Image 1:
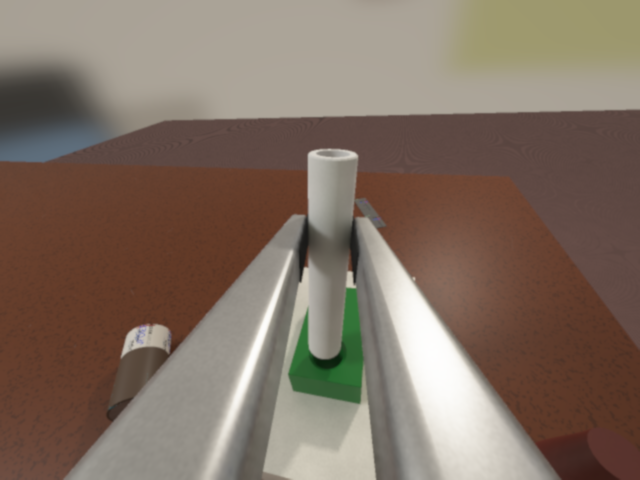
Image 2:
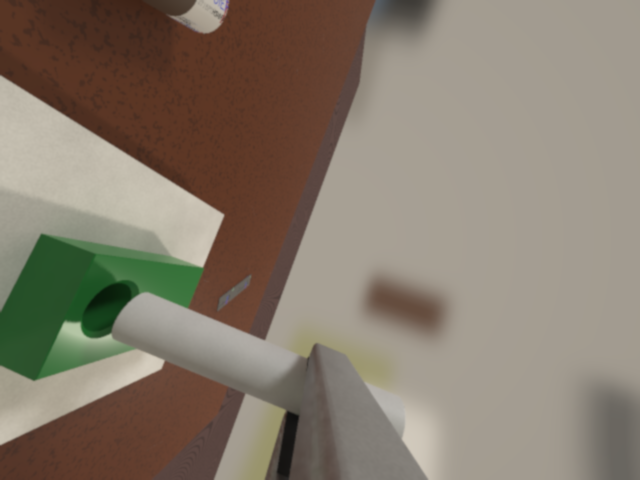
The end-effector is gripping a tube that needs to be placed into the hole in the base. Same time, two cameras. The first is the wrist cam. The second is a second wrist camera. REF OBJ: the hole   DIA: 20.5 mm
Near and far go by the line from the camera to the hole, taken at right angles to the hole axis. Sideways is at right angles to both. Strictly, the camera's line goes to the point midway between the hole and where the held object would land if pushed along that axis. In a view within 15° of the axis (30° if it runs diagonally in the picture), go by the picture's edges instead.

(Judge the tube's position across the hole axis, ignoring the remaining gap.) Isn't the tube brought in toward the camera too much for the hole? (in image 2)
Yes
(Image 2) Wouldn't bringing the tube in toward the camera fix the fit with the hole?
No
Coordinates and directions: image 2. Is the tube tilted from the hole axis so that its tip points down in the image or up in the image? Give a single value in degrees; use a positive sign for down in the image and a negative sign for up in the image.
0
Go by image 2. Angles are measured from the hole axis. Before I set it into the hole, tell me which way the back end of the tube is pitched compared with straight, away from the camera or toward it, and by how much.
Away from the camera by 9°
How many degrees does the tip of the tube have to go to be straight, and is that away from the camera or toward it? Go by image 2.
9°, away from the camera
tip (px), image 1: (324, 344)
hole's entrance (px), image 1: (327, 351)
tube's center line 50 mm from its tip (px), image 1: (327, 280)
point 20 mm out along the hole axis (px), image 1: (325, 334)
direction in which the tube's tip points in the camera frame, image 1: [-0.02, 0.87, 0.50]
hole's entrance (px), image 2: (113, 308)
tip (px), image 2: (133, 315)
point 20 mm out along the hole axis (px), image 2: (155, 325)
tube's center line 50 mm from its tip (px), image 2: (249, 363)
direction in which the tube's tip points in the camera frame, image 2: [-0.92, -0.39, -0.02]
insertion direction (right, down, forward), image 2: [-0.94, -0.31, 0.12]
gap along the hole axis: 11 mm
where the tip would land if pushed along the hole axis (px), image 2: (110, 306)
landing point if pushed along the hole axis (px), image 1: (325, 353)
